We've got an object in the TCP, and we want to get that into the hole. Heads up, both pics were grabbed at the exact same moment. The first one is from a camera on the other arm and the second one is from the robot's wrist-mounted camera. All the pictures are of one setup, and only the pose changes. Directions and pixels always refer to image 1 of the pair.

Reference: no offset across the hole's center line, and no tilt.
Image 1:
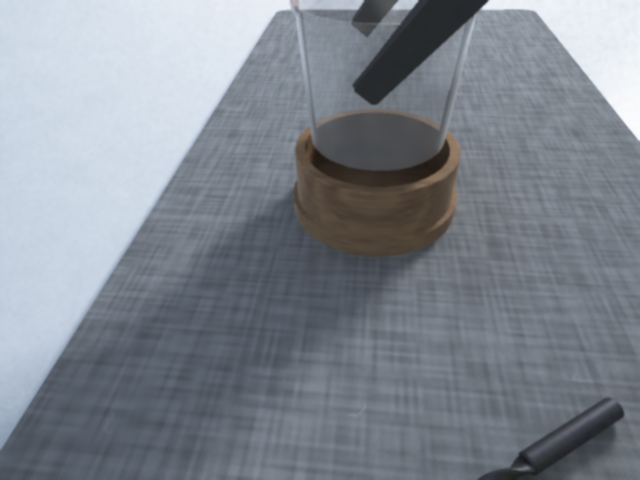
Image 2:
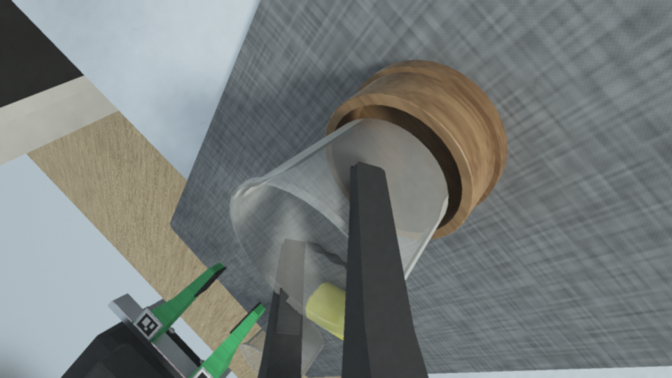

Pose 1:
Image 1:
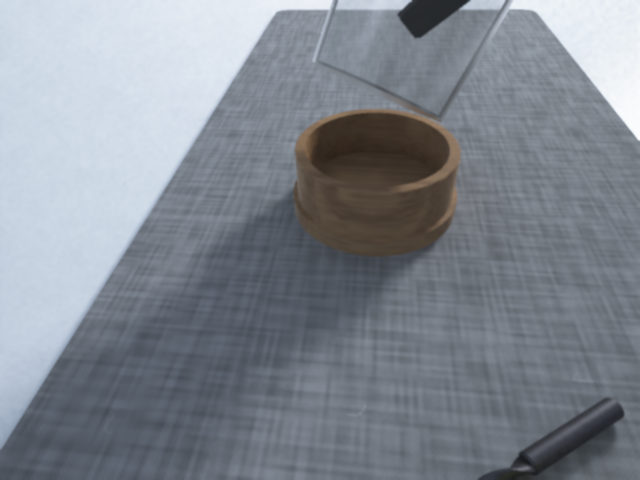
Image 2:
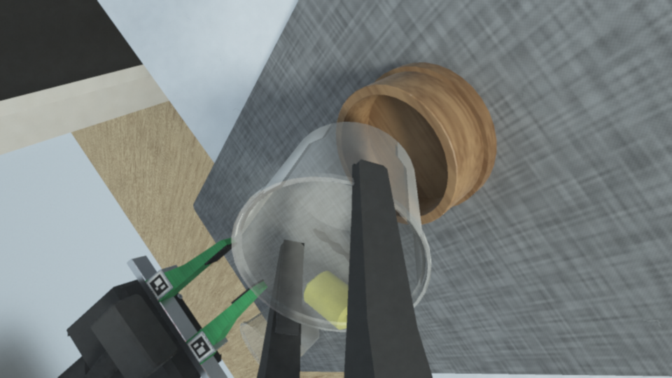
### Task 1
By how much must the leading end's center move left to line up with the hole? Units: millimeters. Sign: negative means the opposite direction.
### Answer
-1

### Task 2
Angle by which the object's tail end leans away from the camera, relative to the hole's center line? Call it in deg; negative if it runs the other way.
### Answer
26
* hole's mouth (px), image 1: (376, 145)
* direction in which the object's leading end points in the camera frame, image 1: [-0.40, 0.87, 0.29]
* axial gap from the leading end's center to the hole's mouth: 22 mm

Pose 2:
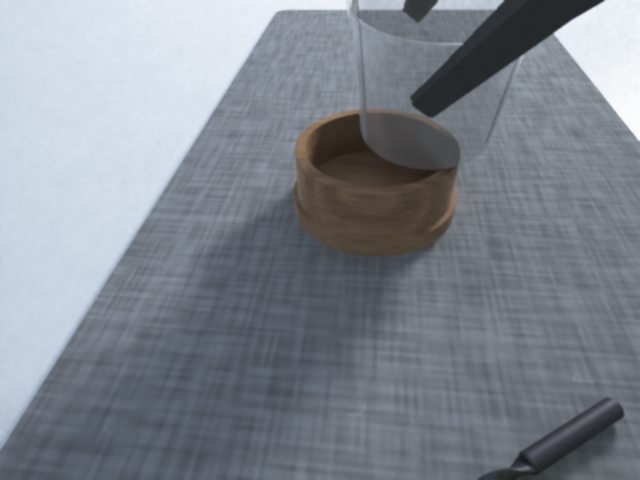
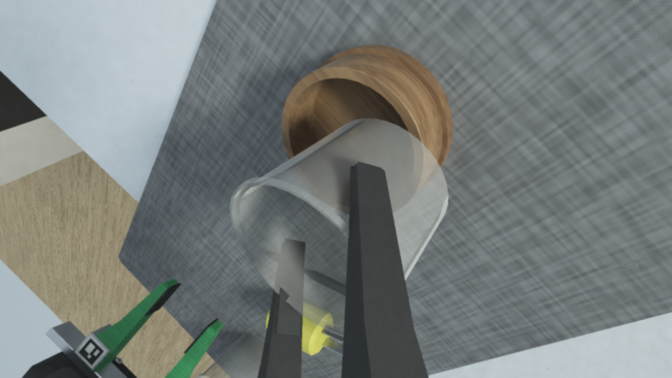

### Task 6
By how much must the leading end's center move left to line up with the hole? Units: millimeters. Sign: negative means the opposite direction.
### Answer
18

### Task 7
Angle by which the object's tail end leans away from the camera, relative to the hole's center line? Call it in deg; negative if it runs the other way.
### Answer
-9
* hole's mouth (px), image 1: (376, 145)
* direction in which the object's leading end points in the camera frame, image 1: [0.06, 0.63, 0.77]
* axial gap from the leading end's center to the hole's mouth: 5 mm

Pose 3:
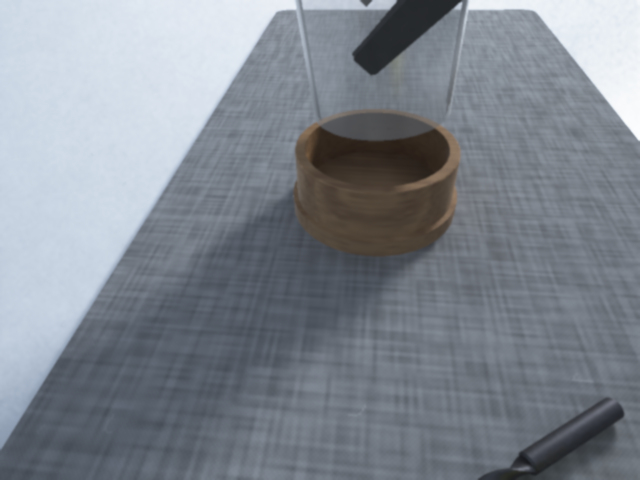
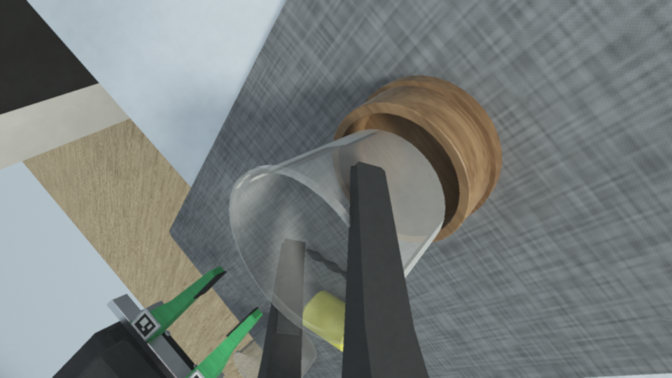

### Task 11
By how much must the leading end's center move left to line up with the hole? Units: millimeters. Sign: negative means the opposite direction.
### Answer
1

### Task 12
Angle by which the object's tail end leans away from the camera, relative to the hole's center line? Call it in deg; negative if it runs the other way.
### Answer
3
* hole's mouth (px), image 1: (376, 145)
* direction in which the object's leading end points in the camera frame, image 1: [0.09, 0.78, 0.62]
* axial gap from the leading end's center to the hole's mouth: 13 mm

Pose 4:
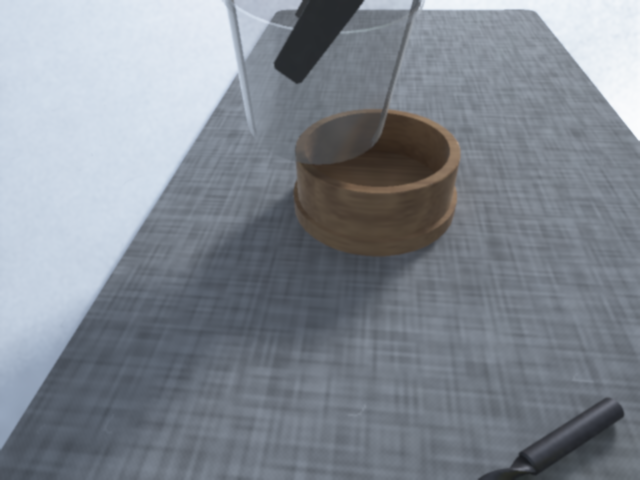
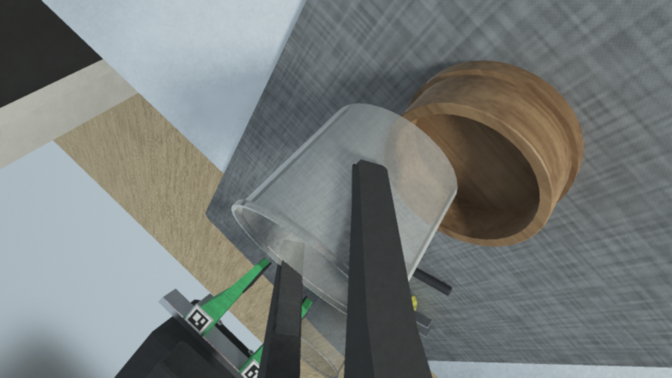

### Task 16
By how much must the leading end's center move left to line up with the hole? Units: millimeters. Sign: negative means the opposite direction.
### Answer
-23

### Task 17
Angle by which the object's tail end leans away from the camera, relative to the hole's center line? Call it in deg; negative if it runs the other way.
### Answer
-11
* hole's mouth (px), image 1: (376, 145)
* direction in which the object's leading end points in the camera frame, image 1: [-0.05, 0.60, 0.80]
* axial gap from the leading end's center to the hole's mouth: 13 mm
